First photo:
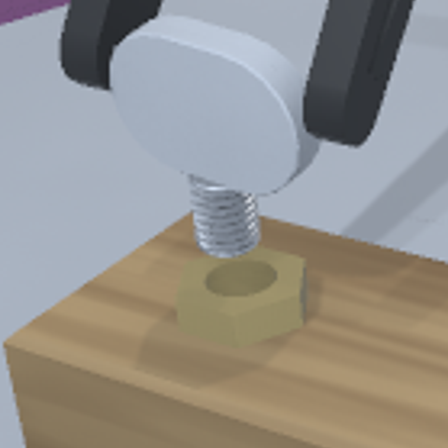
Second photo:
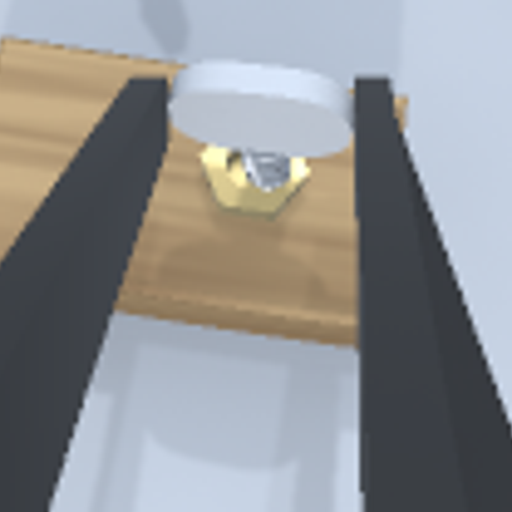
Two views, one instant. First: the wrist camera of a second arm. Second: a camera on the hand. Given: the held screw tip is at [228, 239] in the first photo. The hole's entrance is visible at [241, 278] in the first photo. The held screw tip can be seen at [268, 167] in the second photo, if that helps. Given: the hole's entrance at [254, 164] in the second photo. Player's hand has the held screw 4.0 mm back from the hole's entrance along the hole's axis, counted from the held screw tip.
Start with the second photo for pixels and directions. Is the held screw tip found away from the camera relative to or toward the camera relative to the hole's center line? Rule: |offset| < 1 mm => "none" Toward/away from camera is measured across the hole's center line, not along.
Toward
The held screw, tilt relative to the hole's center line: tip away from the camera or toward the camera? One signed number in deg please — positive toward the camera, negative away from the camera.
6.3
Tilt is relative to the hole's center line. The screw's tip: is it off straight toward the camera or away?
Toward, by 6.3°.
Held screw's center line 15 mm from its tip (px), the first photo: [216, 136]
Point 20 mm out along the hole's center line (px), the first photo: [223, 129]
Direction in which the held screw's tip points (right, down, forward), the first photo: [0.00, 0.79, 0.61]
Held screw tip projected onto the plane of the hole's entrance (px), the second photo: [268, 175]
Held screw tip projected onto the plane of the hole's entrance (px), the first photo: [232, 268]
